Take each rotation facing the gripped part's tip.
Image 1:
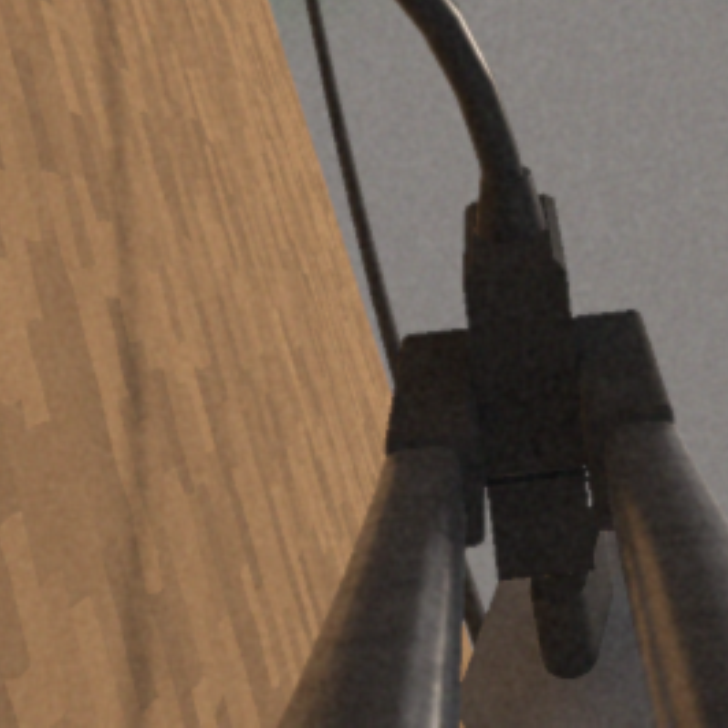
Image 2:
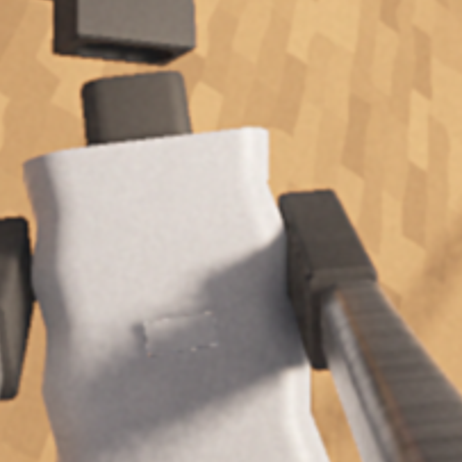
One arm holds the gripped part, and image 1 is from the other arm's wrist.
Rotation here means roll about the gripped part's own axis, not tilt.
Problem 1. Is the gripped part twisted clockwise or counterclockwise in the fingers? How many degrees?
9° counterclockwise
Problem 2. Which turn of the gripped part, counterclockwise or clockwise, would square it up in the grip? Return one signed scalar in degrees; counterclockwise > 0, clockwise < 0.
-9
